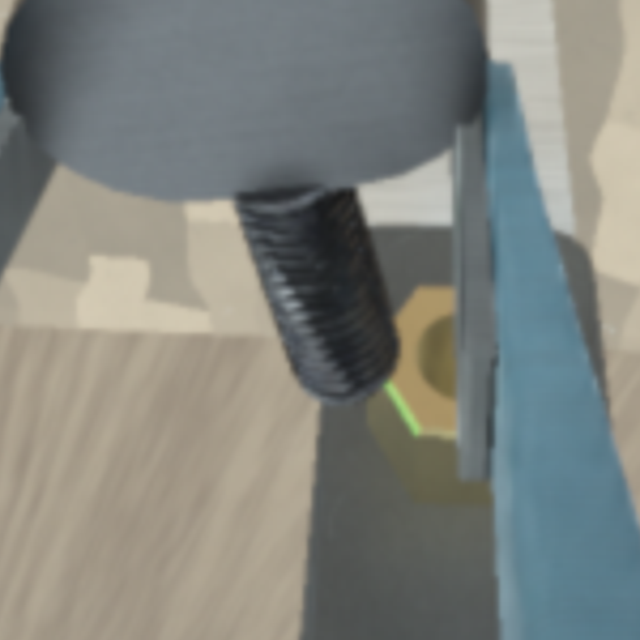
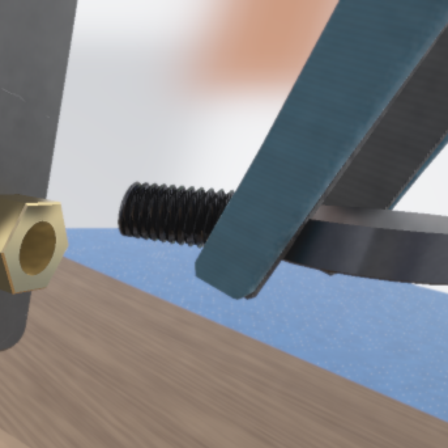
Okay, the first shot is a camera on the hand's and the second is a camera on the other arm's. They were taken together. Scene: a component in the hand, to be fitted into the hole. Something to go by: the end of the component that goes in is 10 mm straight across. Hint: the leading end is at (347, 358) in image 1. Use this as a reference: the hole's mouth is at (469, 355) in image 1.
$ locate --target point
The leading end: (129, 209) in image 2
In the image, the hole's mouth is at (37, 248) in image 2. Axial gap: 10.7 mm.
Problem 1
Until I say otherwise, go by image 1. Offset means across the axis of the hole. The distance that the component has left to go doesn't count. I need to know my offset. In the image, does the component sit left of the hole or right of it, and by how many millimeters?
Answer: Left of it, 11.2 mm
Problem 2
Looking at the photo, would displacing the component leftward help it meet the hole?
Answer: No
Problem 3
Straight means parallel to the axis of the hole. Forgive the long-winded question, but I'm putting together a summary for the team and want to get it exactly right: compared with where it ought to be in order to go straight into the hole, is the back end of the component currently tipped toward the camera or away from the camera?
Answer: Toward
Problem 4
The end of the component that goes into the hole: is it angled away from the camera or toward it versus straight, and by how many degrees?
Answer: Away from the camera, 2°
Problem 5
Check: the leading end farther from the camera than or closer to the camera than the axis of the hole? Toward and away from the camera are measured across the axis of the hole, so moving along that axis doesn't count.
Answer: closer
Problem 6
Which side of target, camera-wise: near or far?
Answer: Near.
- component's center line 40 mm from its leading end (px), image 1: (239, 20)
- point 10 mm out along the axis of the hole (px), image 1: (473, 288)
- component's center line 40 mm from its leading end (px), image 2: (401, 241)
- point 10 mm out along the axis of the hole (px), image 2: (79, 260)
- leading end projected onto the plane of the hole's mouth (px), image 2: (82, 201)
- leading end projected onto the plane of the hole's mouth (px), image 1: (348, 431)
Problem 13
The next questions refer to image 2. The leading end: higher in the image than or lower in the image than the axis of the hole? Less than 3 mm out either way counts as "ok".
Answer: higher
